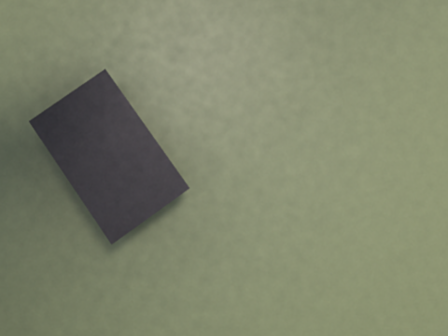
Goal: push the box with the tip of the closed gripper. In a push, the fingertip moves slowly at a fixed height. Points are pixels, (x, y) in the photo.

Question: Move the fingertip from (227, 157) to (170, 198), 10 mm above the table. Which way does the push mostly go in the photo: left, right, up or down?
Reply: left

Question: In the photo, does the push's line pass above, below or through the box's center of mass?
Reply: Below it

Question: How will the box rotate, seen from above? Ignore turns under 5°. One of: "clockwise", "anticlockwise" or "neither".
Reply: clockwise
